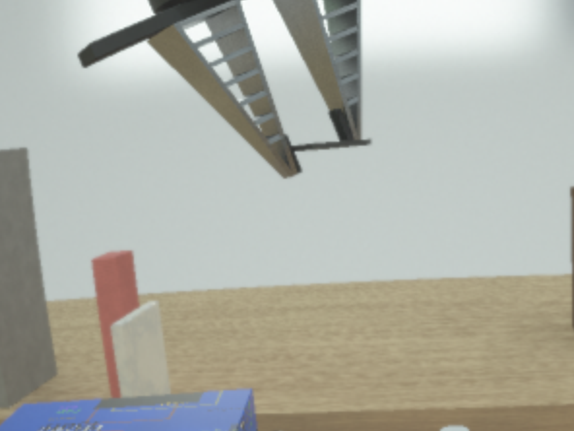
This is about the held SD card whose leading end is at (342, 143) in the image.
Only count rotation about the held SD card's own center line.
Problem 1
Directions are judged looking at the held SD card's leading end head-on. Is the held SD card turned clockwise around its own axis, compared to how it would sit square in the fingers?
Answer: yes
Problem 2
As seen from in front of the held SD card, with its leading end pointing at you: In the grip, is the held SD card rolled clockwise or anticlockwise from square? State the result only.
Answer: clockwise
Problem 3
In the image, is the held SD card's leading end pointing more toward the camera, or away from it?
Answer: toward
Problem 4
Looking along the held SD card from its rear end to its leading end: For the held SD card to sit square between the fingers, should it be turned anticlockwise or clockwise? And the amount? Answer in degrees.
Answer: clockwise, 20 degrees
